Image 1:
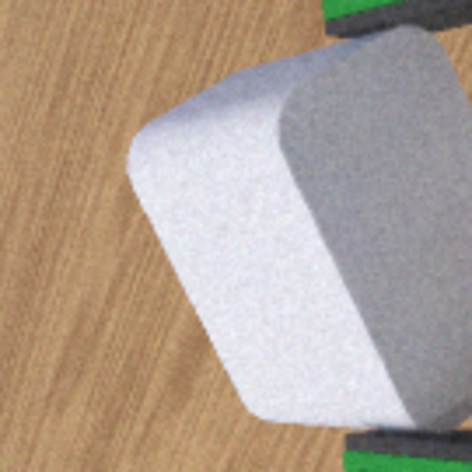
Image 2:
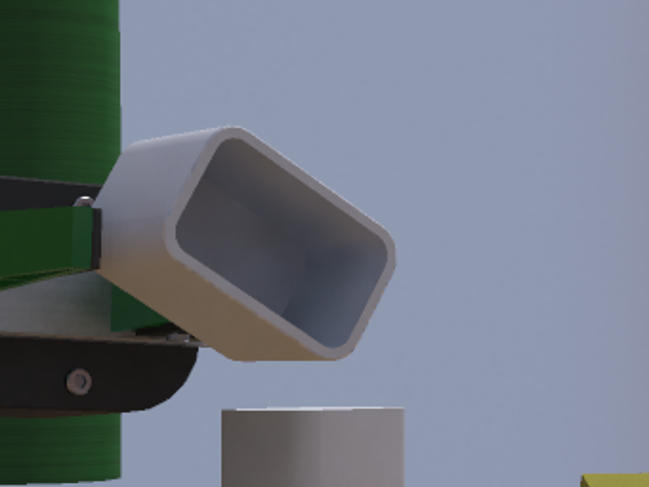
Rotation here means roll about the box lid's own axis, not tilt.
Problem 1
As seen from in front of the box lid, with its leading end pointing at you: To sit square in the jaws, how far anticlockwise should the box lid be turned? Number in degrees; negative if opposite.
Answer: 28
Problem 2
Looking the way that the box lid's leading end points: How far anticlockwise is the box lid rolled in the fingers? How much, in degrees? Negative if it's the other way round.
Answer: 28
